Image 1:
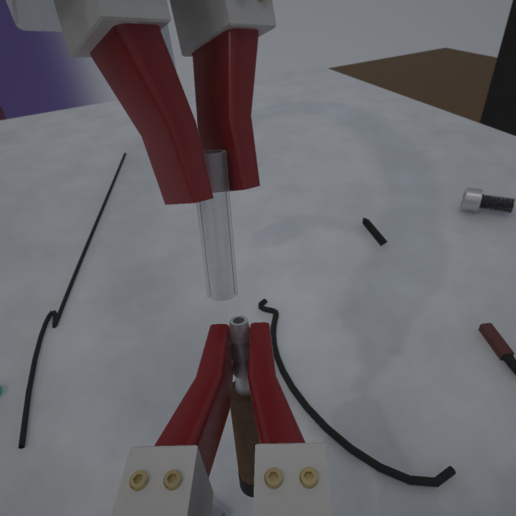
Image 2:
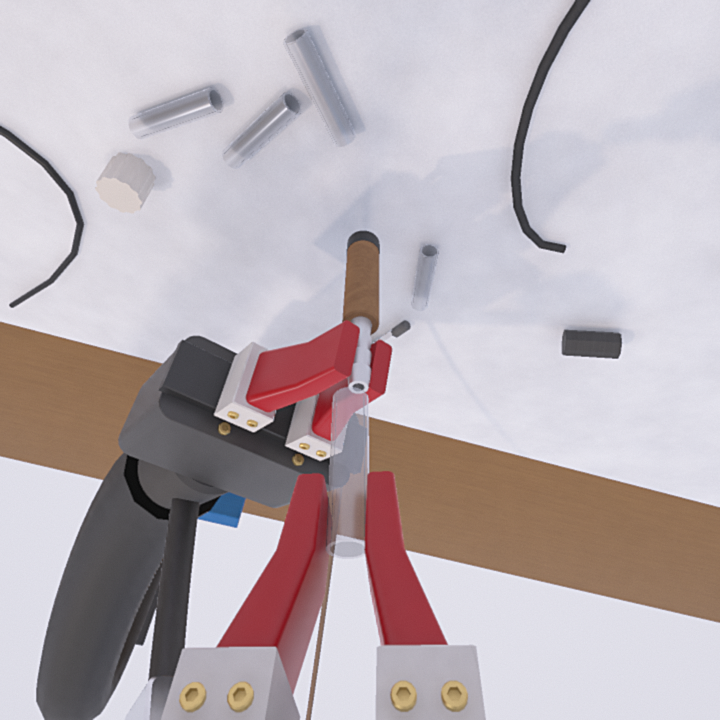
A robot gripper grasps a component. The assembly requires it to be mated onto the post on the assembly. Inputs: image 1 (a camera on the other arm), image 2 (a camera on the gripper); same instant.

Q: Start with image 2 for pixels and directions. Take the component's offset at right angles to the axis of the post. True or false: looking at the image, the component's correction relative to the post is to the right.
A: True
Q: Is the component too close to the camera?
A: Yes.
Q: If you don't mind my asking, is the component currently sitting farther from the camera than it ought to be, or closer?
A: closer
